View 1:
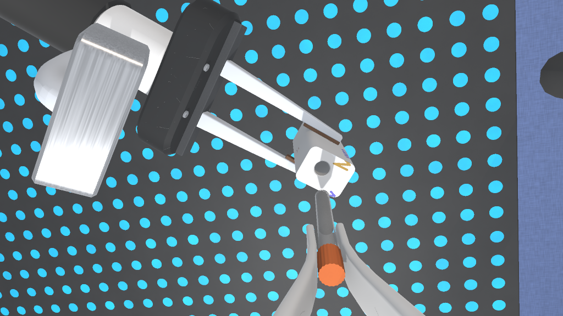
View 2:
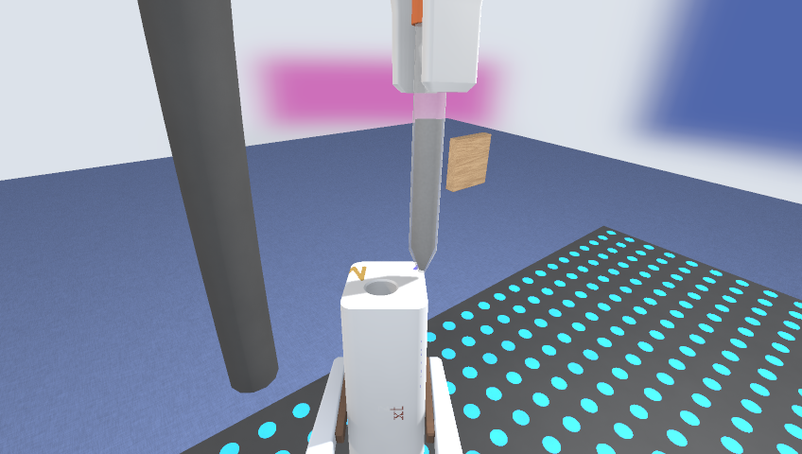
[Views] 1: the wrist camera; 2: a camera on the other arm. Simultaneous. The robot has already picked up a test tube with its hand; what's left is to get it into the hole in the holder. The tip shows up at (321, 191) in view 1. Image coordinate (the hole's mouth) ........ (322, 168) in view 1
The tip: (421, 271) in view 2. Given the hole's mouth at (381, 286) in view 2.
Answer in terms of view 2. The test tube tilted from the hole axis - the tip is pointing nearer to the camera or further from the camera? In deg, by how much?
further, 3 degrees
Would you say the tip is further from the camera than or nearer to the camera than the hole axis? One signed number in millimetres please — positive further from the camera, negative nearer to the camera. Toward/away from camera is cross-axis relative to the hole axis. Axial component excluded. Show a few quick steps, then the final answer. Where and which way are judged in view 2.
View 2: tip at (421, 271), hole at (381, 286)
View 1: tip at (321, 191), hole at (322, 168)
Let g be the gap along the axis, d the offset away from view 2's camera, and s the offset to the right in view 2
s ≈ 12.0 mm
In view 2 it looks 4.3 mm out along the axis: 0.88 g + 0.47 d - 0.03 s = 4.3
In view 1 it looks -4.2 mm across the axis (right is positive): 0.71 d - 0.71 s = -4.2
Solving: g = 2.0 mm, d = 6.1 mm
Final answer: 6.1
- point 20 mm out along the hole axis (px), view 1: (325, 181)
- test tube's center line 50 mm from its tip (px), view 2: (429, 97)
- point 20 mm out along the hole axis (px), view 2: (379, 221)
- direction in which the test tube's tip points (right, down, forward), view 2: [-0.02, 0.93, 0.37]
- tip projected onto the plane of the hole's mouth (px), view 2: (421, 277)
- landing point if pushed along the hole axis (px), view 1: (321, 189)
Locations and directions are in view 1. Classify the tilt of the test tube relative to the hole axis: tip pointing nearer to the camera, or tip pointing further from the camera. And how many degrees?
further, 1 degree
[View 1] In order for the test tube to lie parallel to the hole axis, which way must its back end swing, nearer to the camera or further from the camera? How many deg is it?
further, 1 degree
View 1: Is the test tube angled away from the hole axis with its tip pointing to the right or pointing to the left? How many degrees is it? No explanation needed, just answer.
right, 3 degrees
